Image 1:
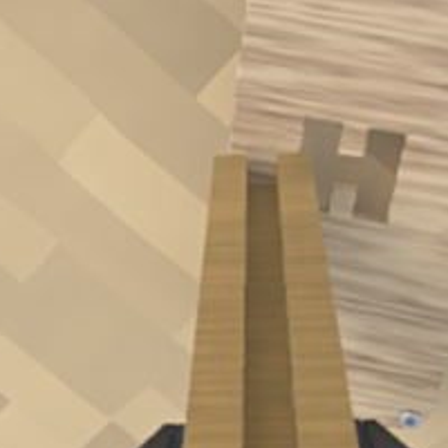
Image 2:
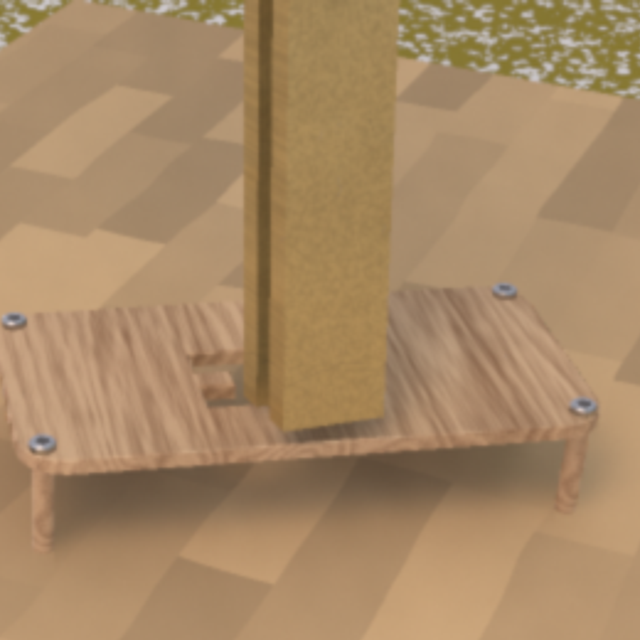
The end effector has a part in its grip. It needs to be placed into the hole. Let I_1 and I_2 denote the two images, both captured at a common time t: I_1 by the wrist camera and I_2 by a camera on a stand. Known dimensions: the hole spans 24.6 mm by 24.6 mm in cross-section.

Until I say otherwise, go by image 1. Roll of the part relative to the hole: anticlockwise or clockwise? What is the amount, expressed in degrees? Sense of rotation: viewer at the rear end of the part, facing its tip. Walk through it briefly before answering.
Across its tip, its midline runs from (216, 198) to (309, 195)
Matched to the hole, that would run from (216, 191) to (308, 202)
So it's rolled about 9° anticlockwise
So: 9° anticlockwise
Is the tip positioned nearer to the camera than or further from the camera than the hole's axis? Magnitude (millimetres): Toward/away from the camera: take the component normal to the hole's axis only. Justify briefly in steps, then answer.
Image 1: tip at (262, 197), hole at (347, 173)
Image 2: tip at (312, 405), hole at (251, 375)
Let g be the gap along the axis, d the offset away from image 1's camera, and s the offset to the right in image 1
s ≈ -18.7 mm
In image 1 it looks 9.7 mm out along the axis: 0.38 g + 0.92 d + 0.11 s = 9.7
In image 2 it looks -5.8 mm out along the axis: 0.87 g + 0.07 d + 0.49 s = -5.8
Solving: g = 2.9 mm, d = 11.6 mm
So: 11.6 mm further
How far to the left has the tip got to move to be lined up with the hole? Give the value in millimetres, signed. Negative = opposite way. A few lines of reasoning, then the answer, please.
Tip at (262, 197), hole at (347, 173)
Gap along the axis ≈ 2.9 mm
Pushed straight in, it lands at (264, 192)
Its miss has a component of 73.6 px to the left
Scale that way ≈ 3.94 px/mm
Offset = 73.6 / 3.94 = 18.7 mm
So: -18.7
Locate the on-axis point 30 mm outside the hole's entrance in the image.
(337, 225)
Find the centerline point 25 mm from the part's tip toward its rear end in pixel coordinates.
(264, 242)
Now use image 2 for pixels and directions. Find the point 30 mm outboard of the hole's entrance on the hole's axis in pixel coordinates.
(258, 257)
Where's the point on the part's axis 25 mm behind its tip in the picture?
(314, 297)
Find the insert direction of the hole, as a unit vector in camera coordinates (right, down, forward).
[-0.01, 0.81, 0.59]
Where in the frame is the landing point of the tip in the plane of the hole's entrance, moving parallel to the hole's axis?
(311, 417)
